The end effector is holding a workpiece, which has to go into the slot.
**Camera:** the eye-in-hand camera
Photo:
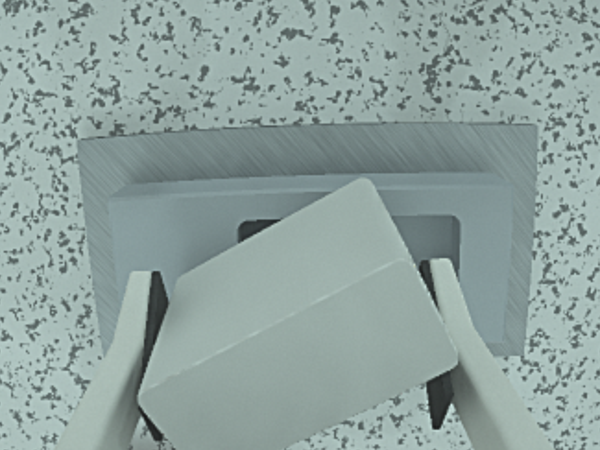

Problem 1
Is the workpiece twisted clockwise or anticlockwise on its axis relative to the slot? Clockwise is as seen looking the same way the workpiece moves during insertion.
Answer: Anticlockwise
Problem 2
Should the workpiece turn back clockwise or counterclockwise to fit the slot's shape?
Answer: clockwise
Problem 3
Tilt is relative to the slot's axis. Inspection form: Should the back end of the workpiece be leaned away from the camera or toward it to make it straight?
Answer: The back end should be leaned 5° toward the camera.
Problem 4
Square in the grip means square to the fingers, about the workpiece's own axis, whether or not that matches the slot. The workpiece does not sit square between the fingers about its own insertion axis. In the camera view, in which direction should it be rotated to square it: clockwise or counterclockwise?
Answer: Clockwise
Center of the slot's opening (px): [350, 265]
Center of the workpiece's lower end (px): [291, 267]
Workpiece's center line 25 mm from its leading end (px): [293, 312]
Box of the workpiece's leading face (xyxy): [172, 173, 411, 352]
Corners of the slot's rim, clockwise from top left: [236, 220], [461, 214], [457, 308], [242, 315]
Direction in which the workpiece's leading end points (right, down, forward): [-0.02, -0.43, 0.90]
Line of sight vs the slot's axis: 17°
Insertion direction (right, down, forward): [0.01, -0.35, 0.94]
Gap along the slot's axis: 1.7 mm
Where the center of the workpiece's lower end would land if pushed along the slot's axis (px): [291, 265]
